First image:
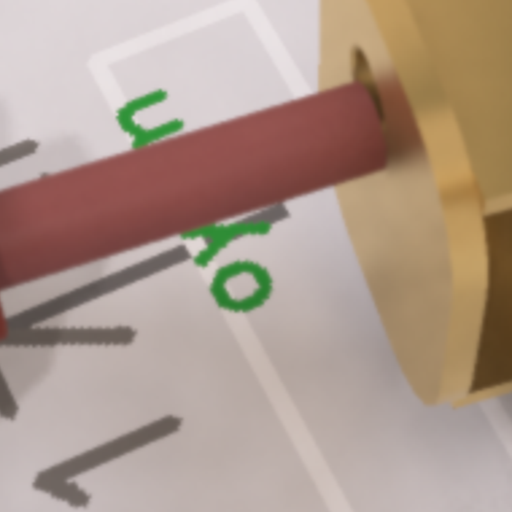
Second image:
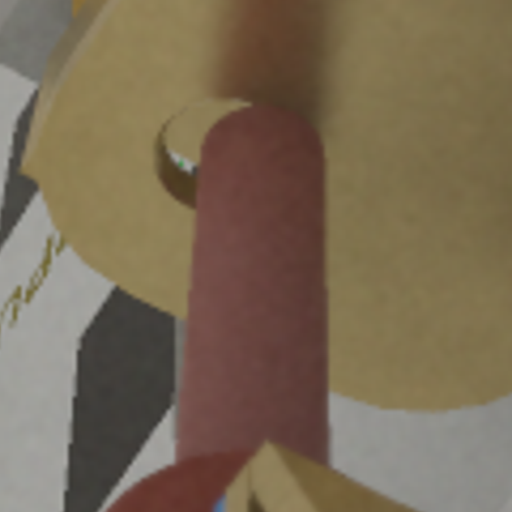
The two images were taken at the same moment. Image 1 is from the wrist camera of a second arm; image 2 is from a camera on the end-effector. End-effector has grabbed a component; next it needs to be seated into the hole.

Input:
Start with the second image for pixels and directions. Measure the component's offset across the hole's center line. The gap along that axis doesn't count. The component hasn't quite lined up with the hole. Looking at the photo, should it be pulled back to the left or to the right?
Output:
It should be pulled back to the left.
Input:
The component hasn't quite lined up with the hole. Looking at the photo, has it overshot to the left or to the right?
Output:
It has overshot to the right.
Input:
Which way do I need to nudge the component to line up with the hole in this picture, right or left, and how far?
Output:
Left, 3.1 mm
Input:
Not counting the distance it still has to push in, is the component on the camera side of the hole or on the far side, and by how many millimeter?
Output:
On the camera side, 0.7 mm.
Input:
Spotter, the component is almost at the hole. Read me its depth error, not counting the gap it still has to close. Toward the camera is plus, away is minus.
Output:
+0.7 mm
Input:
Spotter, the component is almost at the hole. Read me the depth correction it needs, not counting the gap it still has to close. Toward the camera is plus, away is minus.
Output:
-0.7 mm
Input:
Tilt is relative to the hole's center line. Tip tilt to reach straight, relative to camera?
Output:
2° toward the camera.
